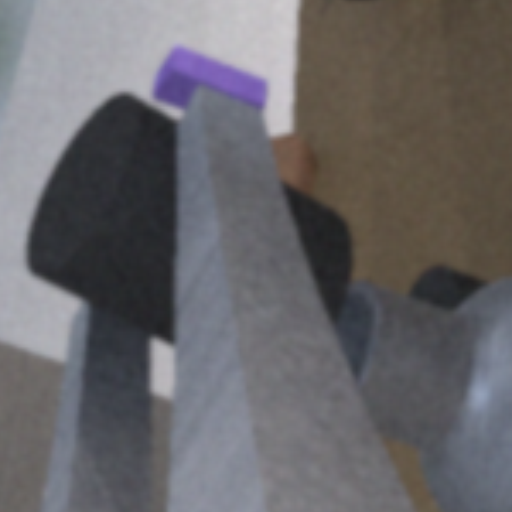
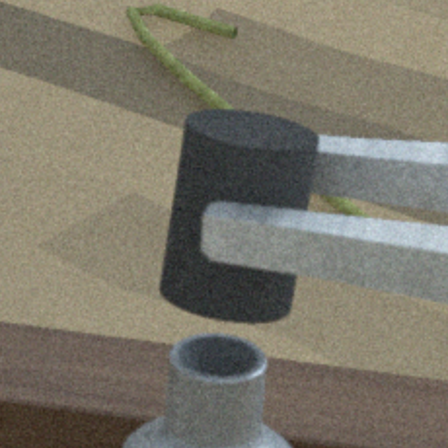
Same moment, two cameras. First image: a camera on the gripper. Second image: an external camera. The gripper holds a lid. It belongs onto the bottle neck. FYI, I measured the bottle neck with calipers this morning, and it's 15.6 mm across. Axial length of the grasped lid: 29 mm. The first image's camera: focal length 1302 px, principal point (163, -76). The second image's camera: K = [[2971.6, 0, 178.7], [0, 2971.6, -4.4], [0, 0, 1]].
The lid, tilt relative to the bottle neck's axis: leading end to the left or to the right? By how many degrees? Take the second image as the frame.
left, 4°
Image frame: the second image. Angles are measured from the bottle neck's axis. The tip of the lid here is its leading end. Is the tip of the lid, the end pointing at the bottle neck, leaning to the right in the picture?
No
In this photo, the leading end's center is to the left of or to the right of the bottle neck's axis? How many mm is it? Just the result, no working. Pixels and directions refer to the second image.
right, 0.4 mm
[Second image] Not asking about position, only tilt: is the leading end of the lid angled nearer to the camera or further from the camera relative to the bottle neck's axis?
nearer
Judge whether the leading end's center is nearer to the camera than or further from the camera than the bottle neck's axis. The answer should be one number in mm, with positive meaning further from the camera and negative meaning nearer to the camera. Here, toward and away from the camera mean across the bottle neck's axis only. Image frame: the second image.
3.7
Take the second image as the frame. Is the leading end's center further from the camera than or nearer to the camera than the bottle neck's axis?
further
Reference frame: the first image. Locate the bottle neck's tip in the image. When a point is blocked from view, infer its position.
(342, 346)
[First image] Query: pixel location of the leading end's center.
(293, 297)
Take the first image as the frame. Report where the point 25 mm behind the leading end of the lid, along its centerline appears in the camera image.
(109, 197)
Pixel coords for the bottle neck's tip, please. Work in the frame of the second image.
(218, 356)
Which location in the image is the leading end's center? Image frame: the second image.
(225, 300)
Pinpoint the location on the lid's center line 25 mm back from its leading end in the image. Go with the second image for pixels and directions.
(249, 151)
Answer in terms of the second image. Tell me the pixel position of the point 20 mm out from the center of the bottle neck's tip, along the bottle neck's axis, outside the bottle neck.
(227, 244)
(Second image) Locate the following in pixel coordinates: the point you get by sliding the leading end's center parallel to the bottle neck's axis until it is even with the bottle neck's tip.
(221, 344)
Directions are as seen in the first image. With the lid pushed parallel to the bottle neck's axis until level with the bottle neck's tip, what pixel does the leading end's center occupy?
(356, 320)
